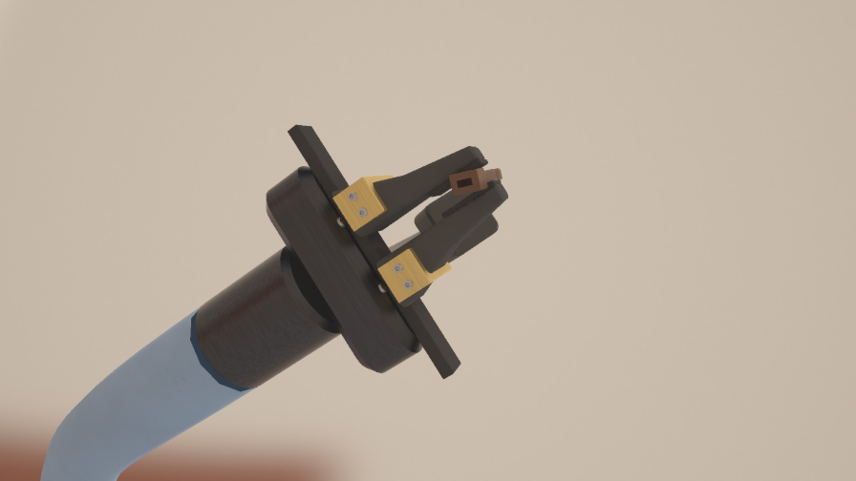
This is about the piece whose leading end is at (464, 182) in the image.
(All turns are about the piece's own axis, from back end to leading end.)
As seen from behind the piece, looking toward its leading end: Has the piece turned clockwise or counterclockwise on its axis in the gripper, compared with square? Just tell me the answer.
Counterclockwise
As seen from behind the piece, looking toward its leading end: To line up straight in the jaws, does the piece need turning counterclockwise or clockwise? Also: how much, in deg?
Clockwise, 21 degrees
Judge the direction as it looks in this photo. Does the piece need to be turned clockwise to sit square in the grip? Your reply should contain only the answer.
No
